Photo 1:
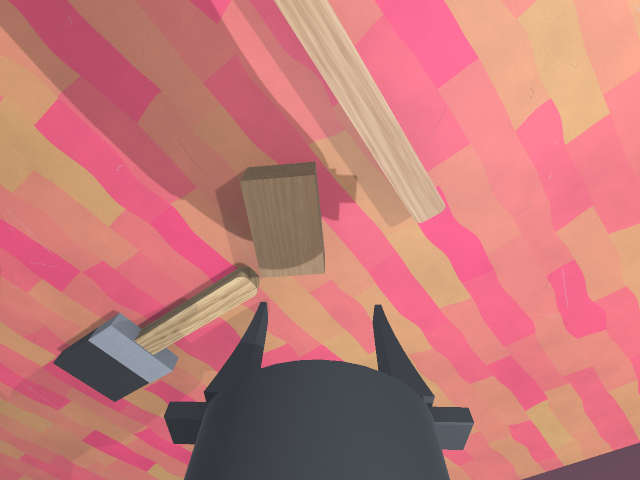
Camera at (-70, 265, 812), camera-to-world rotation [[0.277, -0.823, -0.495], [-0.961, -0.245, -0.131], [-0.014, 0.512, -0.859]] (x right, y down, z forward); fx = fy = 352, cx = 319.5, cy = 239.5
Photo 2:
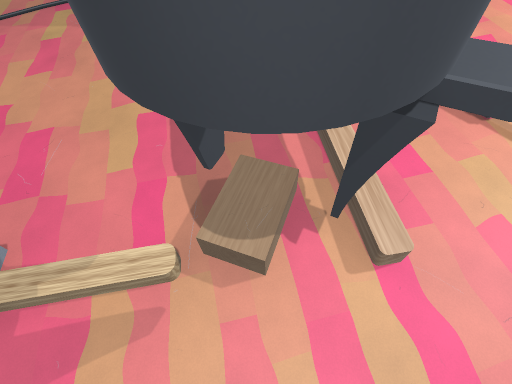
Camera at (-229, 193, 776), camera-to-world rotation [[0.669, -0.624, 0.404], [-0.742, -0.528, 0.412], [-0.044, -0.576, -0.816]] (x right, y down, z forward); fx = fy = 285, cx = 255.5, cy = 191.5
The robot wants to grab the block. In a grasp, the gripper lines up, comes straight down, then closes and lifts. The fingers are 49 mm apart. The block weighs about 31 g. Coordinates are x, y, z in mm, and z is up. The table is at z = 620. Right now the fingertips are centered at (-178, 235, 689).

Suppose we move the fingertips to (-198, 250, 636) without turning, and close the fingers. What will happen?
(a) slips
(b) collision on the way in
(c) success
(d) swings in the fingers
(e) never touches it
c

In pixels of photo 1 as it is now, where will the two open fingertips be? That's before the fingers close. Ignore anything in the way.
(249, 268) and (328, 270)

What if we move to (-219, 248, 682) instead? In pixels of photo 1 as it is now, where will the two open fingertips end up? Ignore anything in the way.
(229, 351) and (321, 352)

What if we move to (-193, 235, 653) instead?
(271, 285) and (357, 287)

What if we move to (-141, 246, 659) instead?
(269, 205) and (371, 207)

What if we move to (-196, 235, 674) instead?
(264, 315) and (358, 317)

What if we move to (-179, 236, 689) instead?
(266, 310) and (372, 312)

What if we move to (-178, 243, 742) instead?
(223, 413) and (370, 416)

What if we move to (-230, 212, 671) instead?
(291, 362) and (375, 364)

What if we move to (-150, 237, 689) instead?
(277, 262) and (393, 264)
